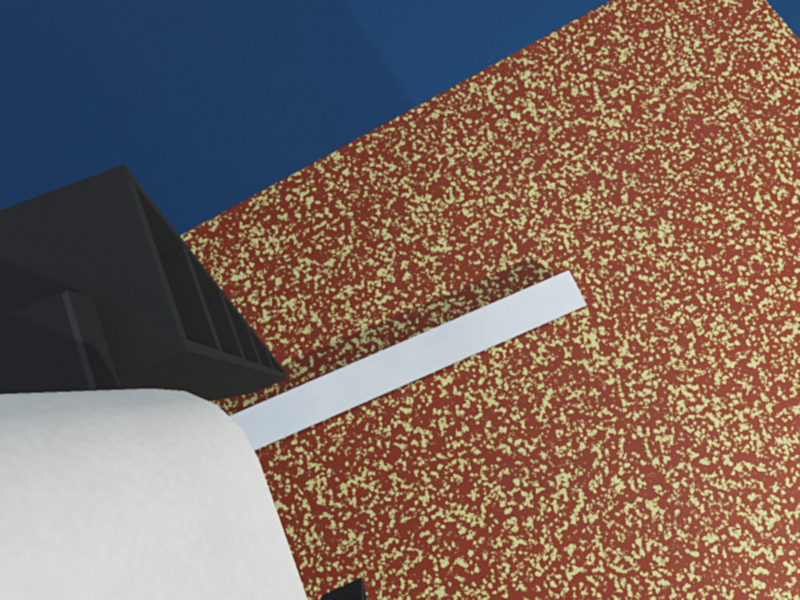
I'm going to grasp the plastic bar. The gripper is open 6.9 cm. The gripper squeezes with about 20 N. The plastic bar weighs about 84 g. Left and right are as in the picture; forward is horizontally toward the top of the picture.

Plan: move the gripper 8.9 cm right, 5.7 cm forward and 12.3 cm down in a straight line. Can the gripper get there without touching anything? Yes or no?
Yes
